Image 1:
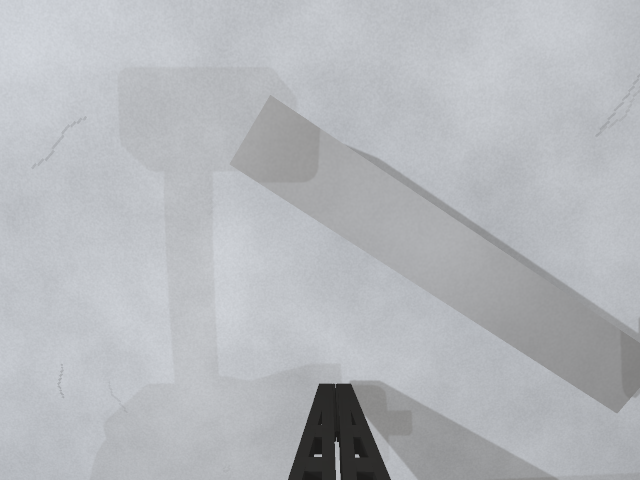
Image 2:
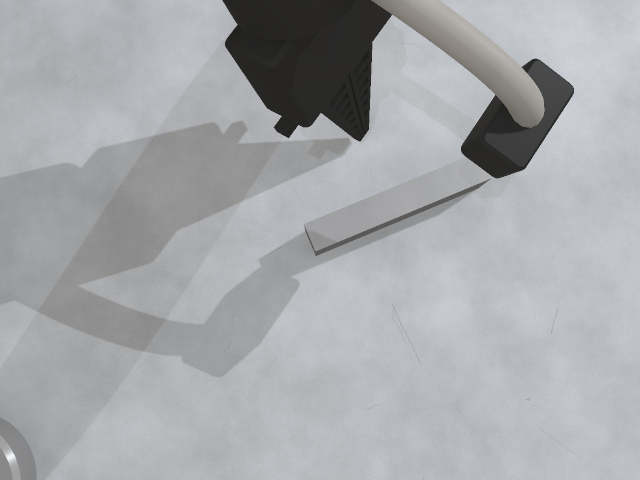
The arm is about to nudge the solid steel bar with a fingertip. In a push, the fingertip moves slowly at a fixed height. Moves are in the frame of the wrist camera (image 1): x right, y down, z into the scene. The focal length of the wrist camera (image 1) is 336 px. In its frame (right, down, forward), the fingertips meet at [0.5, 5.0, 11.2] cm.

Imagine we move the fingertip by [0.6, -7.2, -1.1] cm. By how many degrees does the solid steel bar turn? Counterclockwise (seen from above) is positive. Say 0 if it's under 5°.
-19

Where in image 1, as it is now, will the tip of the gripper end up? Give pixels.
[358, 166]

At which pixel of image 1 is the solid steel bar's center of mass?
[437, 254]

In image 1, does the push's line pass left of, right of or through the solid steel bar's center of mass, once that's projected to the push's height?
Left of it
